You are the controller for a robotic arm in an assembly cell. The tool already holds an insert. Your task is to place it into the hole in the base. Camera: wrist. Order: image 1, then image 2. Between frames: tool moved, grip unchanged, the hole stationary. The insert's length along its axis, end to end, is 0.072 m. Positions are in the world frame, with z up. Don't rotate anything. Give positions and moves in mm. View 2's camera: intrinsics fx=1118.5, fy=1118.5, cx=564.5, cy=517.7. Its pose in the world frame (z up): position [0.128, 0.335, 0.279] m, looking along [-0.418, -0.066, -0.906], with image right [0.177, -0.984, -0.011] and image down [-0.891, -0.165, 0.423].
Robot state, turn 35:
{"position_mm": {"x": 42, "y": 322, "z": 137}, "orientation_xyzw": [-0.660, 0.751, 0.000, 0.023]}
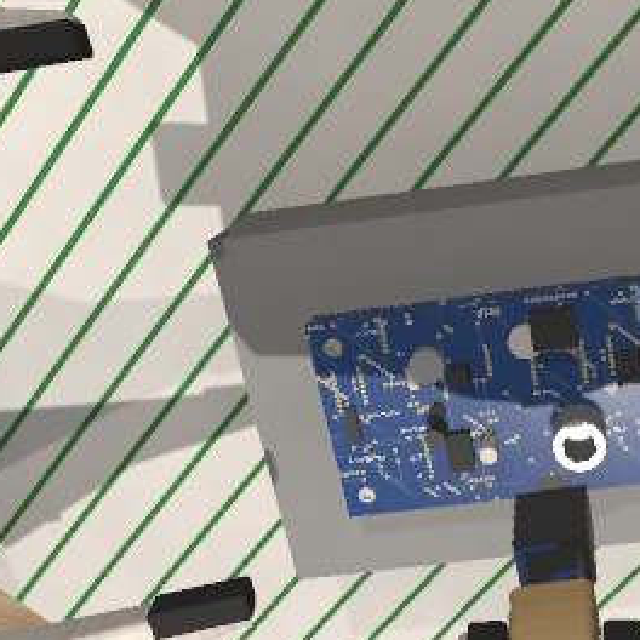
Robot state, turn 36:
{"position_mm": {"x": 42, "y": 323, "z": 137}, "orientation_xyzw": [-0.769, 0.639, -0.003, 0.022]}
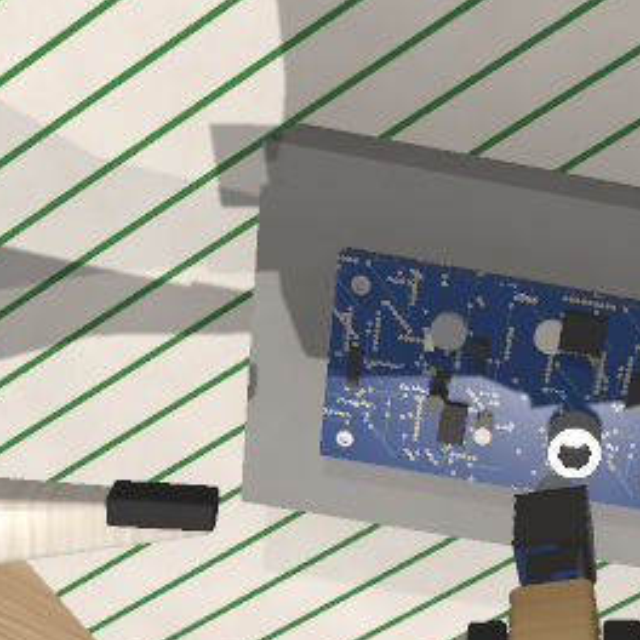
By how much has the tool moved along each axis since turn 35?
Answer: {"x": 0, "y": 1, "z": 0}
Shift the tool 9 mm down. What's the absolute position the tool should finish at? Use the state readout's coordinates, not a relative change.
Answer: {"x": 42, "y": 323, "z": 128}
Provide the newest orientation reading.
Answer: [-0.769, 0.639, -0.003, 0.022]
